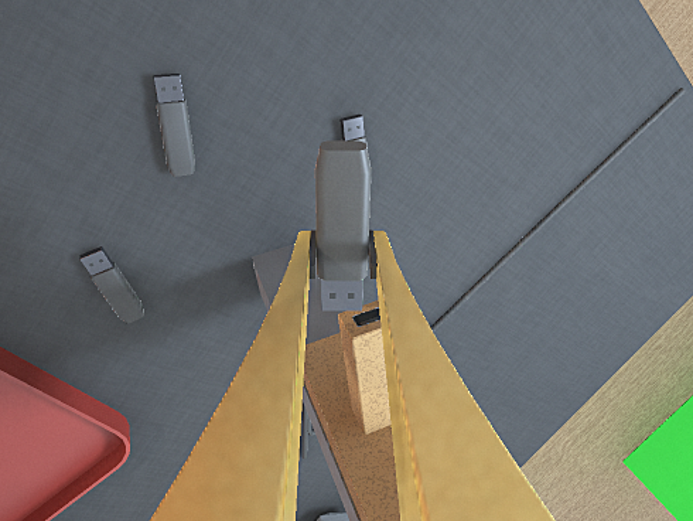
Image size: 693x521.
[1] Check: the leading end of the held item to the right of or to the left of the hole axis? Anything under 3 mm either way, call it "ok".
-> left
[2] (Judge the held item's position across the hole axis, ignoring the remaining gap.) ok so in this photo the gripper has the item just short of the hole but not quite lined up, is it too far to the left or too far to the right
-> too far to the left
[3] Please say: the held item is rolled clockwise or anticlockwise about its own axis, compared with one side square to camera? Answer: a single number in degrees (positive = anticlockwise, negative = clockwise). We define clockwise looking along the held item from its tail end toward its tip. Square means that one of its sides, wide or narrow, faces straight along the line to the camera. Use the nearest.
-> 1
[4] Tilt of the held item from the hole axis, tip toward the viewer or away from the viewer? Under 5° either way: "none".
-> none
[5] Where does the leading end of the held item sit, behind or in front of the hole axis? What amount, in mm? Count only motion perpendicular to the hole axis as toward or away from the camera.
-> 7 mm in front
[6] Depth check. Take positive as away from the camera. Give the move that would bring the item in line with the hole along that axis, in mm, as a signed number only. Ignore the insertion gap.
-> +7
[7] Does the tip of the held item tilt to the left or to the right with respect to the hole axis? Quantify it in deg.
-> 7° left
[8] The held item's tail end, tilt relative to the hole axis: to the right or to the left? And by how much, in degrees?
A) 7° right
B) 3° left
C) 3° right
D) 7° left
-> A
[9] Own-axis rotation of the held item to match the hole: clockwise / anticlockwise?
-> anticlockwise
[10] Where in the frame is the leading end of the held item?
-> (341,306)
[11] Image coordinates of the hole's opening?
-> (373,315)
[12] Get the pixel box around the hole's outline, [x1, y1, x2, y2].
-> [352, 304, 394, 327]
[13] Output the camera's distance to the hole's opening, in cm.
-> 16.5 cm
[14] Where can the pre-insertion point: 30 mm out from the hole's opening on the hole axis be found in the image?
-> (365,238)
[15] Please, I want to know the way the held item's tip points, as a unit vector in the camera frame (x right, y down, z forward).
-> [0.00, 0.86, 0.51]
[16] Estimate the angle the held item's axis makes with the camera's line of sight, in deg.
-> 52
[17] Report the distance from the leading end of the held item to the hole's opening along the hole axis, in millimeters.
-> 11
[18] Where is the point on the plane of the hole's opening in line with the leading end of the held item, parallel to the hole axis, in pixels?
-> (345,334)
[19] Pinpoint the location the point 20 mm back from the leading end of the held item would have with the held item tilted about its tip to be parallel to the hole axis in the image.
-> (333,252)
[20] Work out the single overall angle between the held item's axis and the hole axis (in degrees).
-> 8
